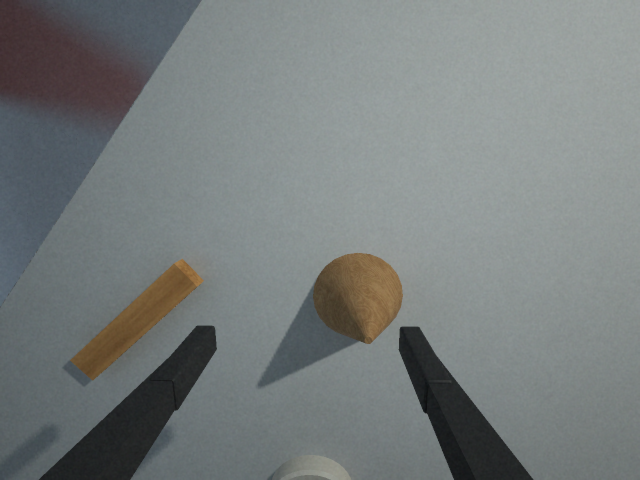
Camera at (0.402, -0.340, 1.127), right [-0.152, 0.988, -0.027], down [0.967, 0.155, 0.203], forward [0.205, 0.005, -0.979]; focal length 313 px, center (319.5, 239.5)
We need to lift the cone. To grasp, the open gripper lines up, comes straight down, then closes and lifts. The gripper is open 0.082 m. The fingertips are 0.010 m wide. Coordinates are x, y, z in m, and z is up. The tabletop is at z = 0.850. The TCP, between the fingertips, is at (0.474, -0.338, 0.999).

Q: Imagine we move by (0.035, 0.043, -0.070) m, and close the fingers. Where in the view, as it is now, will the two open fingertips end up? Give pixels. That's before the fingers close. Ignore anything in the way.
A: (308, 340) and (427, 341)

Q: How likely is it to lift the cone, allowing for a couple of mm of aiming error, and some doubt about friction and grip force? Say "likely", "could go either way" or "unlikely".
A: could go either way

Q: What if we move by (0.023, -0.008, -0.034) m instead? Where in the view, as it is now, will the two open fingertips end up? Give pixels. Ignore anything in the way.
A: (219, 342) and (363, 342)

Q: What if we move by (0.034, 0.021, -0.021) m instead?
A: (263, 381) and (416, 382)

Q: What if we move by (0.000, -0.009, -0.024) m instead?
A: (215, 312) and (372, 313)

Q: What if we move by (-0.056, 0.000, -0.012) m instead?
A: (236, 212) and (418, 211)
